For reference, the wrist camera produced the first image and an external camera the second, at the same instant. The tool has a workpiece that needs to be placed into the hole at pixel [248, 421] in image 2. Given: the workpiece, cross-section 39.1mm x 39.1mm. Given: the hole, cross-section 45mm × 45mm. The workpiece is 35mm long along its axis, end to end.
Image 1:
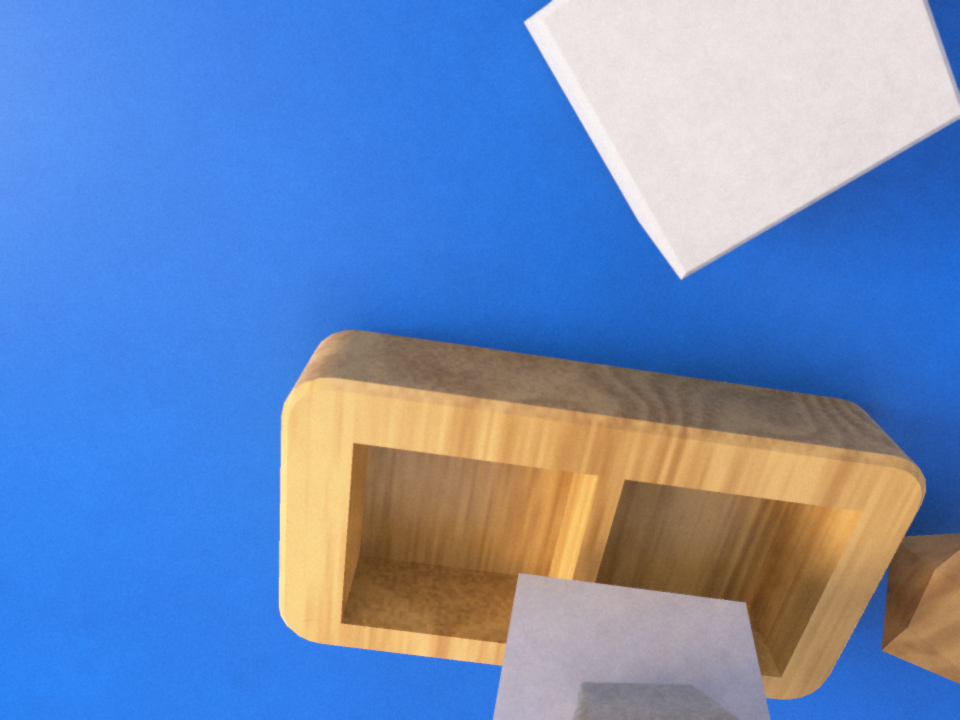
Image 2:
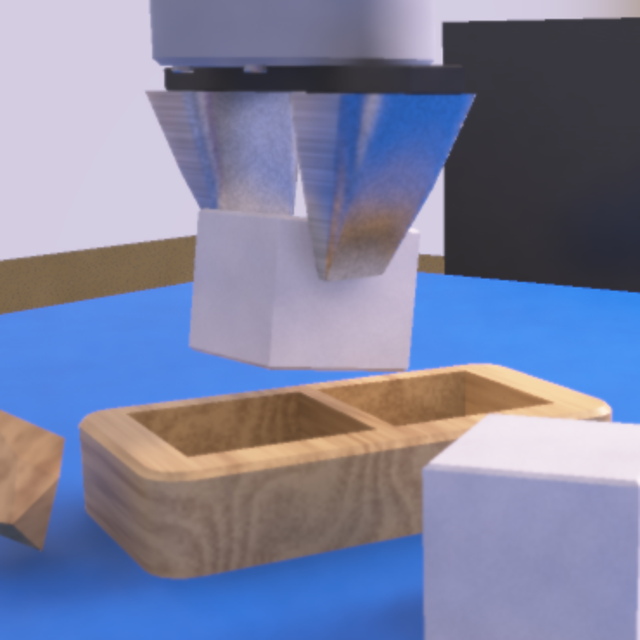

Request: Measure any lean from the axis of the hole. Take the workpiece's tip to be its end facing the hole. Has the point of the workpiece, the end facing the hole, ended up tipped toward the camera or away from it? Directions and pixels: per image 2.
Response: Toward the camera

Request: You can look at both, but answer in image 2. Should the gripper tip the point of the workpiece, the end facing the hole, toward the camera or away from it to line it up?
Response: Away from it

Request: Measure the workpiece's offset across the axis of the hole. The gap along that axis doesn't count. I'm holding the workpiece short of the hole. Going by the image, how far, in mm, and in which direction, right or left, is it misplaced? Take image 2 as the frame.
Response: 12 mm, right

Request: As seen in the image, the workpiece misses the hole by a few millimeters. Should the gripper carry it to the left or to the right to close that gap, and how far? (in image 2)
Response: To the left, 12 mm

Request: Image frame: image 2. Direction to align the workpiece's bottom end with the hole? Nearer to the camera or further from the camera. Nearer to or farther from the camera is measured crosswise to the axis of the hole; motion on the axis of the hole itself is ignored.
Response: nearer

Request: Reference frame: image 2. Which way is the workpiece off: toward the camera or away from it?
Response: Away from the camera, 17 mm.

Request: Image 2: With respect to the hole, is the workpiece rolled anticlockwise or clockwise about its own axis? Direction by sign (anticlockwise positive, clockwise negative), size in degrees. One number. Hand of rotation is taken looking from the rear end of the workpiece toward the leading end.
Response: 8

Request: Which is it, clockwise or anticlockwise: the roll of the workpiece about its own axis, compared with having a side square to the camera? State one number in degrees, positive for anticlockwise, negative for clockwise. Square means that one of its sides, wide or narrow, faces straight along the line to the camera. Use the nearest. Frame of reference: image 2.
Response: 32

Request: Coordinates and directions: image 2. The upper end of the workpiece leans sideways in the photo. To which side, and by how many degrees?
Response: Right, 6°

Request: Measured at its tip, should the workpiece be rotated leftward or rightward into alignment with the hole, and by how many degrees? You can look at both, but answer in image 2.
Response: Rightward, 6°
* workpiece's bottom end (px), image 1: [618, 658]
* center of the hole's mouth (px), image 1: [709, 586]
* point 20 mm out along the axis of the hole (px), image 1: [741, 672]
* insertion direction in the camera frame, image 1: [0.02, -0.44, 0.90]
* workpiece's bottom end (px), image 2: [297, 361]
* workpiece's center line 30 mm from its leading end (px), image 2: [307, 239]
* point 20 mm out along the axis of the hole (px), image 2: [245, 337]
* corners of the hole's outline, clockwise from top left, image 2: [125, 413], [299, 391], [377, 429], [187, 457]
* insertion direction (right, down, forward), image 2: [0.00, 0.97, 0.23]
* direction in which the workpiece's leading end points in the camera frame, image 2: [-0.10, 0.99, 0.11]
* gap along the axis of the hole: 11 mm
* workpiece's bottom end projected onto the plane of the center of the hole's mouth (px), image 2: [299, 402]
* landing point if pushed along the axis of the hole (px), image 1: [610, 615]

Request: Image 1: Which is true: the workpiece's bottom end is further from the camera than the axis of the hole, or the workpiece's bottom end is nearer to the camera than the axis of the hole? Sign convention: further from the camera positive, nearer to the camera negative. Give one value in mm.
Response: 2

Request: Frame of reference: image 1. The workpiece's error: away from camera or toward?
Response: Away from the camera.
